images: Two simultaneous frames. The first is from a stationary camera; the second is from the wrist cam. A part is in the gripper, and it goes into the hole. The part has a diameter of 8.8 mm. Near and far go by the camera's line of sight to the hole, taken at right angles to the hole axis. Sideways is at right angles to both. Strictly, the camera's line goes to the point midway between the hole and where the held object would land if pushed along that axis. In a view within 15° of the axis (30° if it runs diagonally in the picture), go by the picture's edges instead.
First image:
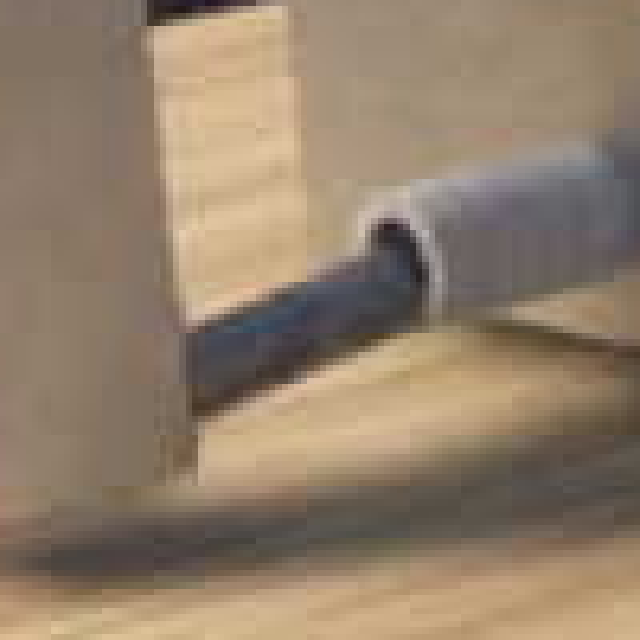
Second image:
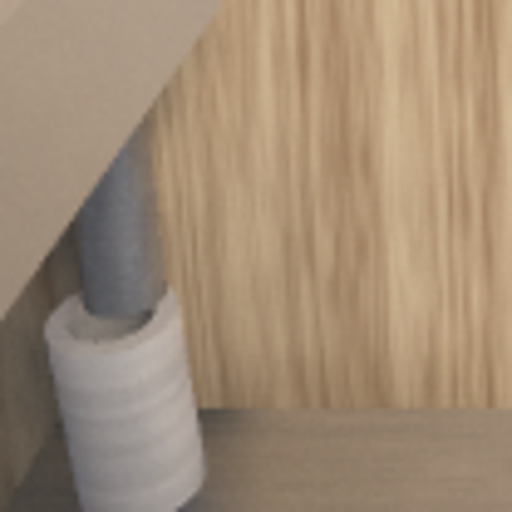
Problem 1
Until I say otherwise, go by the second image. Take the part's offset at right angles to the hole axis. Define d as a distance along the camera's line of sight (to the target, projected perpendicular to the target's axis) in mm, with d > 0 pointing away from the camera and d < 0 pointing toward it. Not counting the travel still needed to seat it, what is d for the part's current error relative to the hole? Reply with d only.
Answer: 2.0
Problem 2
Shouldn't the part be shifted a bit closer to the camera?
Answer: Yes
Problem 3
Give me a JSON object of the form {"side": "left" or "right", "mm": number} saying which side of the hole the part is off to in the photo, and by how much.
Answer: {"side": "right", "mm": 1.7}
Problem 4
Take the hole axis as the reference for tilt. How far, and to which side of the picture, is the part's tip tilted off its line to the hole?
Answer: 3° to the left
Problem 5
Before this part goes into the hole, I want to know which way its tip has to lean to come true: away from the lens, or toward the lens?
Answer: Away from the lens
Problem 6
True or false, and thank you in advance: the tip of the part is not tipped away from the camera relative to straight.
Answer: True
